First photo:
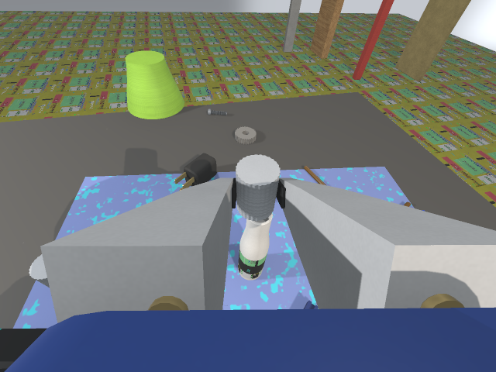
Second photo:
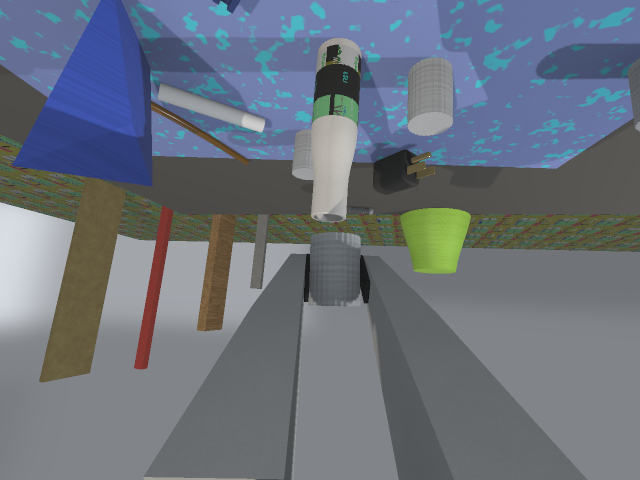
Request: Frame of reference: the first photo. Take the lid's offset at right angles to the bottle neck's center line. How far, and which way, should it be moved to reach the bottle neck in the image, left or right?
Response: 3.9 mm right
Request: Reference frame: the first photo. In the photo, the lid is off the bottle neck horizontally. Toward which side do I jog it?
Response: The right side
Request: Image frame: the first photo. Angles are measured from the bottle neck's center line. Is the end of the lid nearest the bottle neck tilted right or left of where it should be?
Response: right
